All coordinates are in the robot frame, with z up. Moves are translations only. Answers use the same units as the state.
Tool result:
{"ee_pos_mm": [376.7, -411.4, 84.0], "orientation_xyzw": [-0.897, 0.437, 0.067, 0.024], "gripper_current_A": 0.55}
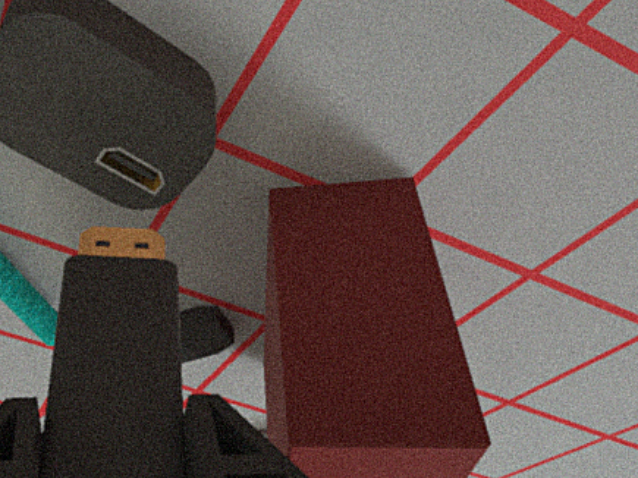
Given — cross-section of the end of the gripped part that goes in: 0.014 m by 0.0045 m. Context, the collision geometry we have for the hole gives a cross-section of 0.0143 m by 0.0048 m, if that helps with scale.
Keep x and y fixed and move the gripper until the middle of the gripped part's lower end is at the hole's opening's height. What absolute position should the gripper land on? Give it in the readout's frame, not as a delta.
[376.7, -411.4, 50.6]

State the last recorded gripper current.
0.55 A

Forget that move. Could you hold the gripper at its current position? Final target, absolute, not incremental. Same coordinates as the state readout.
[376.7, -411.4, 84.0]
